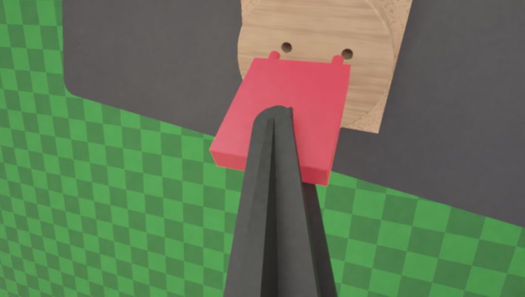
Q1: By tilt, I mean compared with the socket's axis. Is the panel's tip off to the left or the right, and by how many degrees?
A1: The left, 1.9°

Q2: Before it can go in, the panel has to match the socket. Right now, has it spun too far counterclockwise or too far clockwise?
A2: counterclockwise

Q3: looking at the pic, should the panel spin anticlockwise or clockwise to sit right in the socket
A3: clockwise

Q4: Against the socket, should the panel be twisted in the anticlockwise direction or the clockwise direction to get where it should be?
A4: clockwise

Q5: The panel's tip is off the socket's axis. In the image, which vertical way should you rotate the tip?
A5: Down

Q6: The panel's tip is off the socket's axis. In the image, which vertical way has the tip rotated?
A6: Up

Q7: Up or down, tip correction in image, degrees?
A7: Down 16.5°

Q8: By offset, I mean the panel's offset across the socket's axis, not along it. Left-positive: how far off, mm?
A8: 3.4 mm

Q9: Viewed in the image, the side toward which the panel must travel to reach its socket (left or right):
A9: Right

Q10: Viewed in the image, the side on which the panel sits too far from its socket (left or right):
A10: Left

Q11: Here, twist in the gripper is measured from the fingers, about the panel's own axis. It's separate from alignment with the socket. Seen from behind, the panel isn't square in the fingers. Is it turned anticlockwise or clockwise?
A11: clockwise
